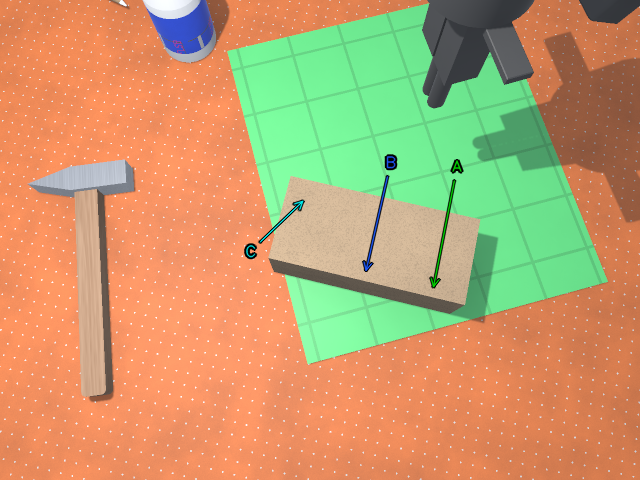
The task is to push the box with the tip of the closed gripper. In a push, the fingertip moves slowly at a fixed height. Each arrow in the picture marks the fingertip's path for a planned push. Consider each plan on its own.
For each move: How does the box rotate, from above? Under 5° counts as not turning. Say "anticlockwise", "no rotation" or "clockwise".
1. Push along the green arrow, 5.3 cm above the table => clockwise
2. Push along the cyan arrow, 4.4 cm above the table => clockwise
